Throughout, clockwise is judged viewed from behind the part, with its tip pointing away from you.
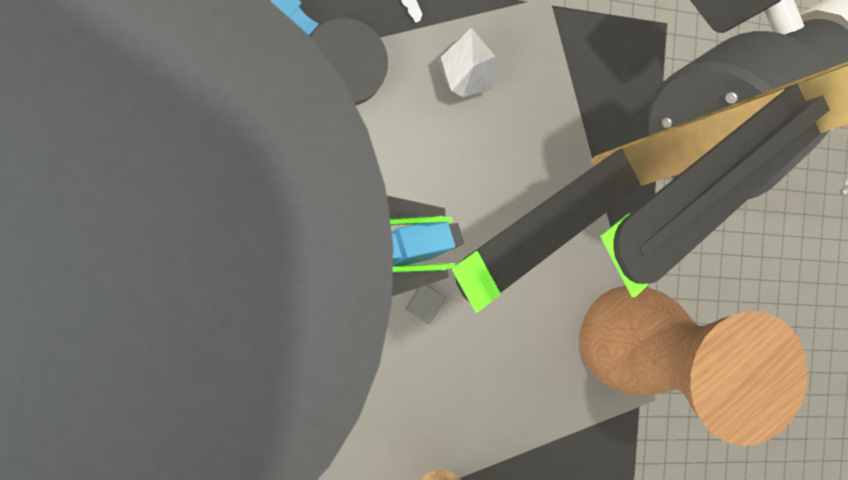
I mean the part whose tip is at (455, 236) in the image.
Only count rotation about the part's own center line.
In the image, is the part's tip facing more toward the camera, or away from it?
Away

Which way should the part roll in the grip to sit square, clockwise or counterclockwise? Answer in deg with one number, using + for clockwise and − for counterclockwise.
14

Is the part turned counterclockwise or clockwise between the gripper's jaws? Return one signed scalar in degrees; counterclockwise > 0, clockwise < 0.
14
